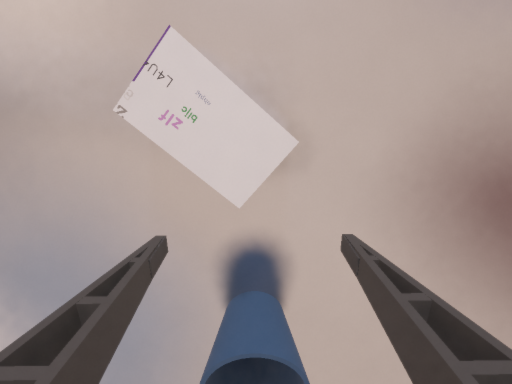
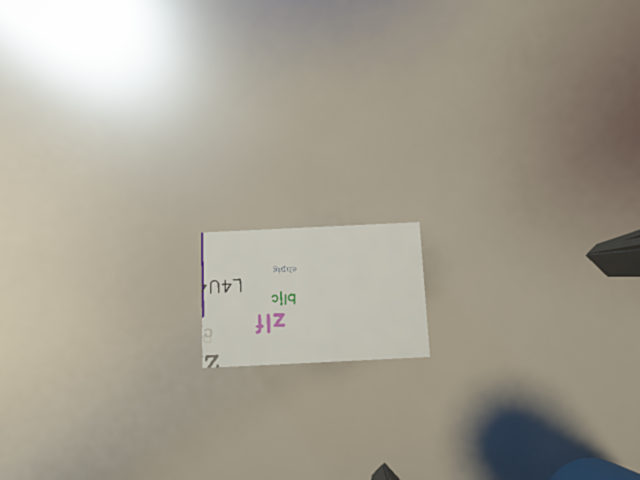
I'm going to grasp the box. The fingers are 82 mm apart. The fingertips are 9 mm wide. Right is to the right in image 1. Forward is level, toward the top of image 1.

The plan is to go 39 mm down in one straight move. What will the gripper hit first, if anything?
Nothing
